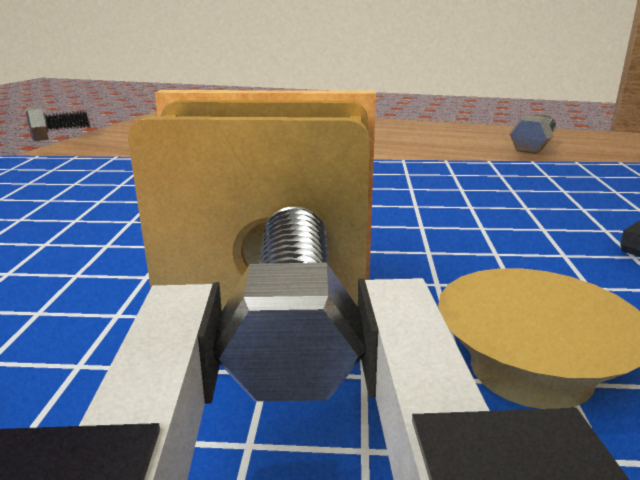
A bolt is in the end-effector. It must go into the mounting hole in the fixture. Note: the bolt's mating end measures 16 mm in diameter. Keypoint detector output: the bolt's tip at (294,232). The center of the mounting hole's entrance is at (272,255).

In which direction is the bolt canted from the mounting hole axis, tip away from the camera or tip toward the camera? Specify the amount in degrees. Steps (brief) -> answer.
Tip at (294,232)
30 mm back along its center line: (291,305)
If it were straight, that would be at (278,291)
The difference has a component of 10.6 px away from the camera
At about 4.26 px/mm, that's 10.6 / 4.26 = 2.5 mm
Its rear end leans asin(2.5 / 30) = 5° that way, so its tip points toward the camera
Final answer: Toward, 5 deg
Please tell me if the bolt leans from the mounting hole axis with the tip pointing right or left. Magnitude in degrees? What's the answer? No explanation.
Left, 6 deg
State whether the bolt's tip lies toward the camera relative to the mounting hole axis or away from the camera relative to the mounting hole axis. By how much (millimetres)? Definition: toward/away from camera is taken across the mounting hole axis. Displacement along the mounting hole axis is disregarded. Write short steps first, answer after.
Tip at (294,232), mounting hole at (272,255)
Gap along the axis ≈ 1.1 mm
Pushed straight in, it lands at (295,230)
Its miss has a component of 30.0 px toward the camera
Scale that way ≈ 3.52 px/mm
Offset = 30.0 / 3.52 = 8.5 mm
Final answer: Toward, 8.5 mm
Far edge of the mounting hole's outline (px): (264,283)
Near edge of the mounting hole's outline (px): (281,226)
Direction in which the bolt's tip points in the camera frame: [-0.02, -0.51, 0.86]
